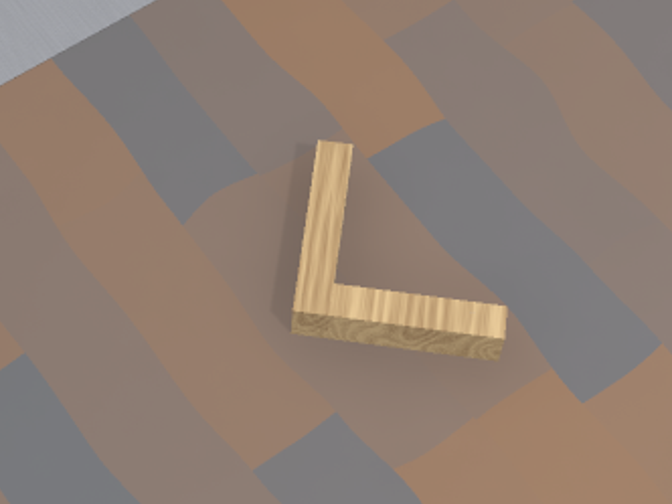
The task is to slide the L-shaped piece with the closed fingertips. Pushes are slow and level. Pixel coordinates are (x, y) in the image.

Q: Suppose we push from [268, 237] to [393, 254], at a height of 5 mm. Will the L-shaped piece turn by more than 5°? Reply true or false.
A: true
